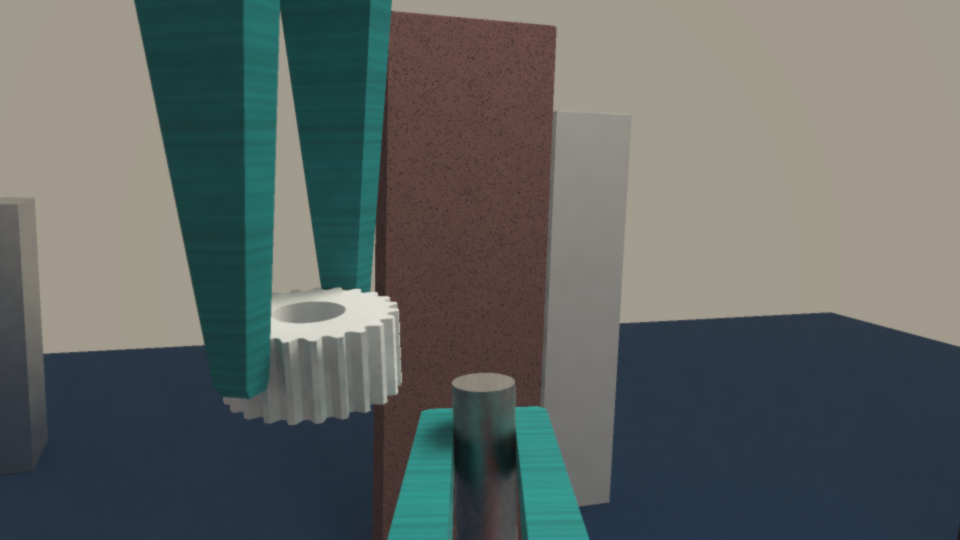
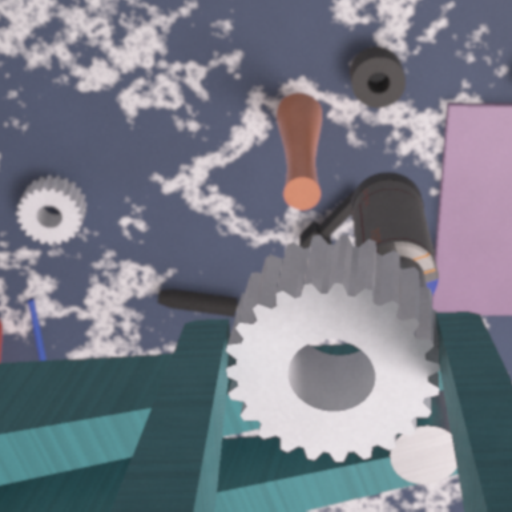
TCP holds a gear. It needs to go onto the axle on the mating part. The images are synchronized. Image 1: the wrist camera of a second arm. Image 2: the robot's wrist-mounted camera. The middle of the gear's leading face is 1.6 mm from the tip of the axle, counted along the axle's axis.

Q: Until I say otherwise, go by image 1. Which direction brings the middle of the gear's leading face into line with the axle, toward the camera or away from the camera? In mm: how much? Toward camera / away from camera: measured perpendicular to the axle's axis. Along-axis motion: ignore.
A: Away, 2.5 mm
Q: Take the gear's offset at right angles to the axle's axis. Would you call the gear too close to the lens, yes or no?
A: Yes
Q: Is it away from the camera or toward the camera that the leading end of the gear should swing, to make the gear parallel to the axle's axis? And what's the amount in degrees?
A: Toward, 5 deg
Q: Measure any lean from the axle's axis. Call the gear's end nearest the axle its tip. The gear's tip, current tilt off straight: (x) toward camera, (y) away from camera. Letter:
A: y
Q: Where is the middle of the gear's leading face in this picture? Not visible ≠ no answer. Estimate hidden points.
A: x=314, y=386
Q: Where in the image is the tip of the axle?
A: x=483, y=382
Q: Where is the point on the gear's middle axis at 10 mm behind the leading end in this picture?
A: x=310, y=332
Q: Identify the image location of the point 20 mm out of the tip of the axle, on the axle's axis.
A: x=481, y=273
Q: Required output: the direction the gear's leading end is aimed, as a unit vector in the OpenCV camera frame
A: [0.01, 0.97, 0.25]
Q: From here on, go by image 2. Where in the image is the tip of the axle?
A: x=425, y=455
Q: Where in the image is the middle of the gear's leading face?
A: x=337, y=321
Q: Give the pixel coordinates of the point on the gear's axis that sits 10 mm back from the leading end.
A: x=333, y=360
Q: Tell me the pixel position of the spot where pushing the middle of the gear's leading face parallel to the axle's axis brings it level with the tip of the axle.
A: x=337, y=316
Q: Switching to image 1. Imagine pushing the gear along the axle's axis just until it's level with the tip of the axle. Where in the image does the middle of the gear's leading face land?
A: x=314, y=395
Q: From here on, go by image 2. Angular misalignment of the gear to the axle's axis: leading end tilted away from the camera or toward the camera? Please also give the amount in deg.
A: Toward, 2 deg
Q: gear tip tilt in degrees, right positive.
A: 5
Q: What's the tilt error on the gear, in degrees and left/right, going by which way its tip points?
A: 5° right
